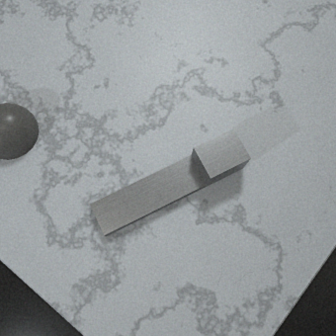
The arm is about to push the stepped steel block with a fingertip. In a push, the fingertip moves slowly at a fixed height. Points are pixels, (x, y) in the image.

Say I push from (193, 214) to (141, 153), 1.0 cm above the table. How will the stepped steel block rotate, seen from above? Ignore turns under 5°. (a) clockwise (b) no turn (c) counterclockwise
a
